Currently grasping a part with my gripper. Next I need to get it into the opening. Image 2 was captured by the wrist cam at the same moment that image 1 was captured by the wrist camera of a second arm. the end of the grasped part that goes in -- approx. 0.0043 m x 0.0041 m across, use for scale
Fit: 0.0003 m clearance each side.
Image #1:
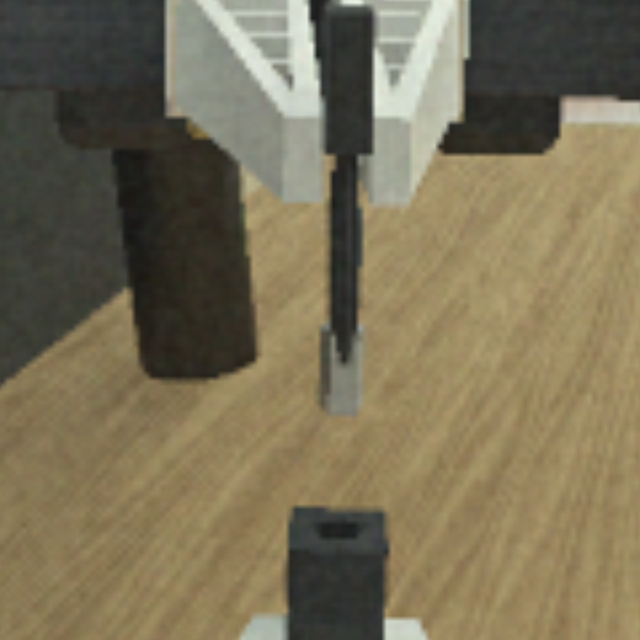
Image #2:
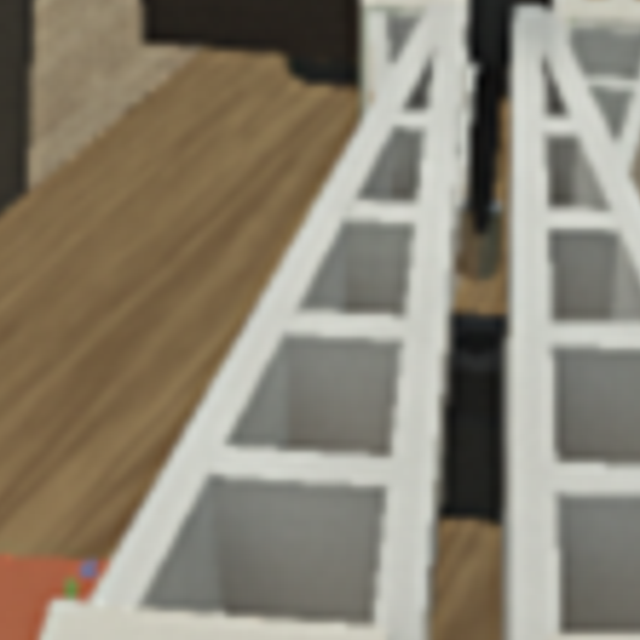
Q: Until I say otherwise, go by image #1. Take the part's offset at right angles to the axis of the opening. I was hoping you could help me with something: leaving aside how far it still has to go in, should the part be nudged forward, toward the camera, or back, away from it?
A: forward
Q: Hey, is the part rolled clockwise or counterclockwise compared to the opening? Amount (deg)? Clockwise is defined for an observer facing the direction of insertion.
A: Unclear from this view: probably between 18° clockwise and 35° counterclockwise. A closer look or another angle would help.
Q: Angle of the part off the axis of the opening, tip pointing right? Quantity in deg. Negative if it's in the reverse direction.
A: 0
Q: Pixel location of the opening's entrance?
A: (338, 529)
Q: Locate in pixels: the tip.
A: (341, 408)
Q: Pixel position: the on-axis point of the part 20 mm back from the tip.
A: (345, 204)
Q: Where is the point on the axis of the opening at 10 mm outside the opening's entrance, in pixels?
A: (340, 433)
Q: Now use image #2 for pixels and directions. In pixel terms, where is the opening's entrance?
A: (476, 340)
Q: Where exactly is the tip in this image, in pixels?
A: (477, 270)
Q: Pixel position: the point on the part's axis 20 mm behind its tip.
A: (486, 99)
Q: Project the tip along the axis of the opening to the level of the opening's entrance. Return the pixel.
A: (474, 357)
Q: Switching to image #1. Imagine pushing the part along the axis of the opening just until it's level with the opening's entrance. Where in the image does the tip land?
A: (338, 516)
